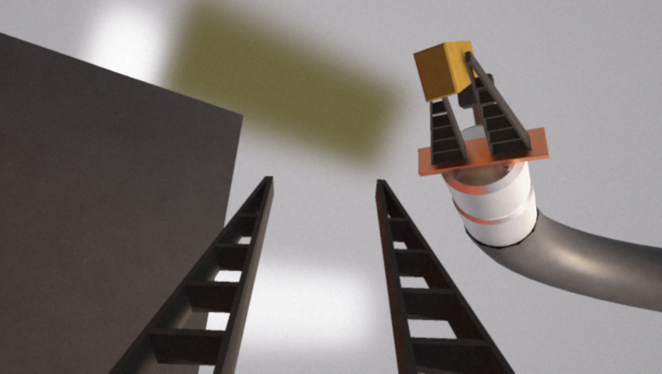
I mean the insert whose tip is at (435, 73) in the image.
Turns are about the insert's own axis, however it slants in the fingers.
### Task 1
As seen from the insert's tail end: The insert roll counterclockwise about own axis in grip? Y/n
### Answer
no
